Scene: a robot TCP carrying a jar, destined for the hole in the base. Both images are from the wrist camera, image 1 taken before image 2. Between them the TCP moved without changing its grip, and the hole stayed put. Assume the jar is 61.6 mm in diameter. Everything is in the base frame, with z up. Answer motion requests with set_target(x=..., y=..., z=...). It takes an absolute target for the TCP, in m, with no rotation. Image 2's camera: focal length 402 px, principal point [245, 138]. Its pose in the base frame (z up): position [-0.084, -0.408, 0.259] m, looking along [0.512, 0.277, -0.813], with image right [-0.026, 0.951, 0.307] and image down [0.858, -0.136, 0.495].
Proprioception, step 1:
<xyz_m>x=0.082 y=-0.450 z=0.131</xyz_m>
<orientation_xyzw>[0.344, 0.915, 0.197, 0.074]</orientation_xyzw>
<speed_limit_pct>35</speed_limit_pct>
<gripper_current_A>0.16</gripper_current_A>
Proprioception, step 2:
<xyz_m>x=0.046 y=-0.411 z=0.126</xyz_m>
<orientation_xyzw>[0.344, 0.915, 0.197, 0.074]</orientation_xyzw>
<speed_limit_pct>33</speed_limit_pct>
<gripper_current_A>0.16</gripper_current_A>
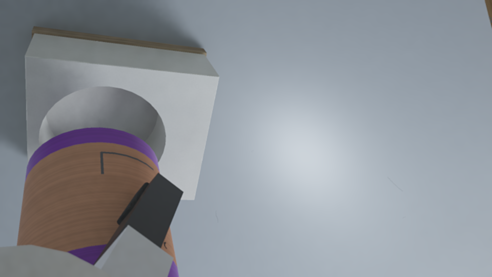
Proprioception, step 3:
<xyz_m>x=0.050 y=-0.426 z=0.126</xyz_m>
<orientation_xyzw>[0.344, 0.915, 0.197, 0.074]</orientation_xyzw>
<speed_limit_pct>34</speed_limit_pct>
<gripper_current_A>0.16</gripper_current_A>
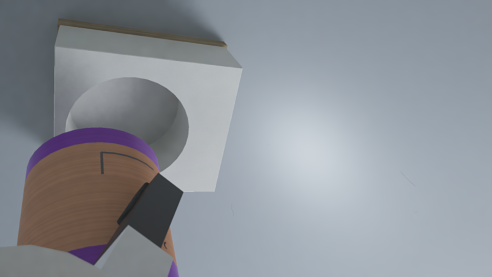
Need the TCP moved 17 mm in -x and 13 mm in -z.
set_target(x=0.033, y=-0.426, z=0.113)
